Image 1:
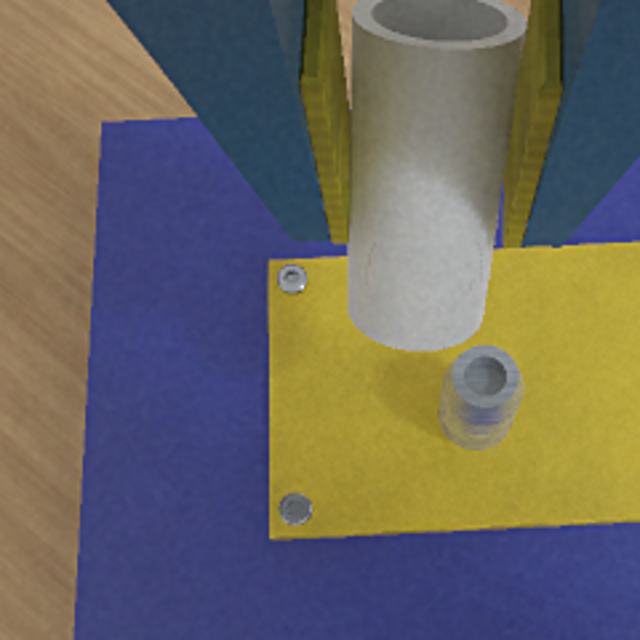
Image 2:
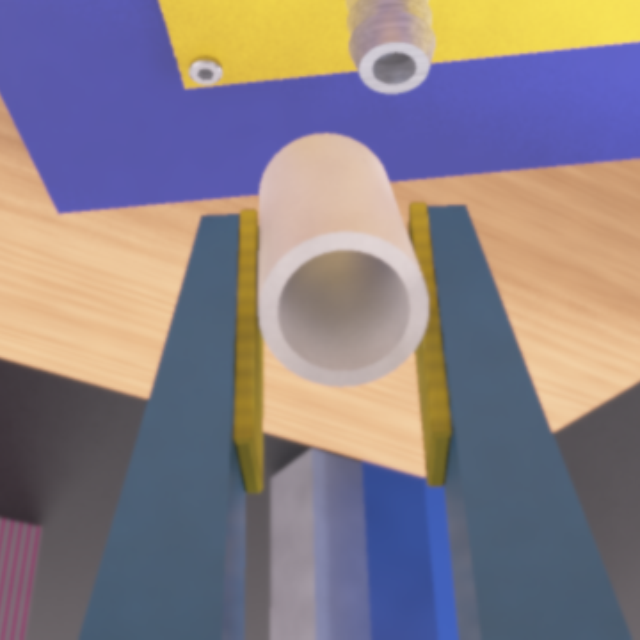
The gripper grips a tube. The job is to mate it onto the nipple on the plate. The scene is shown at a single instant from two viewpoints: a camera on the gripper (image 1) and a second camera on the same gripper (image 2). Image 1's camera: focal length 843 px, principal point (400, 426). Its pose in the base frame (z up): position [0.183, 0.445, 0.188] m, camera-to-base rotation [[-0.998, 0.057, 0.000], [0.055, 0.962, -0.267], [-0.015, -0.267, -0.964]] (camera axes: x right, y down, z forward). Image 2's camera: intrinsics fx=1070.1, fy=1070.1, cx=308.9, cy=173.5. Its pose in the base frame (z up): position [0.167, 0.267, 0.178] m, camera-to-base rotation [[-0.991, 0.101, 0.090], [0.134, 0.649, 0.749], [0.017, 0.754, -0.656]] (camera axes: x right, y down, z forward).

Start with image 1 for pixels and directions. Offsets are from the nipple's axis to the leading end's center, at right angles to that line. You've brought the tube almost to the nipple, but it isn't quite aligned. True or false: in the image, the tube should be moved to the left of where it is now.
False

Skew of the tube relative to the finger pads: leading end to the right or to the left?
left

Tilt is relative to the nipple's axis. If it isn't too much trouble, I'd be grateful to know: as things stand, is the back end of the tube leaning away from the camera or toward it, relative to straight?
Away

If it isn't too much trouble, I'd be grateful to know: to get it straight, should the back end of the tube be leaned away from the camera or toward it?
Toward
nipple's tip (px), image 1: (485, 376)
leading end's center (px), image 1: (415, 309)
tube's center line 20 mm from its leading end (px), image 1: (425, 187)
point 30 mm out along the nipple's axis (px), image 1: (502, 309)
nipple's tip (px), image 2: (394, 68)
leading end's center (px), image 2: (324, 195)
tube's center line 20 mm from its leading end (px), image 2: (332, 243)
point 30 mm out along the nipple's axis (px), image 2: (407, 202)
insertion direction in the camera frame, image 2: [-0.02, -0.75, 0.66]
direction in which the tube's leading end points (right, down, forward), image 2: [-0.04, -0.31, 0.95]
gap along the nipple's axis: 28.2 mm
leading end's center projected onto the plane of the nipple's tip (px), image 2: (320, 70)
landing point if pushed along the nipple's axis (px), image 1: (415, 372)
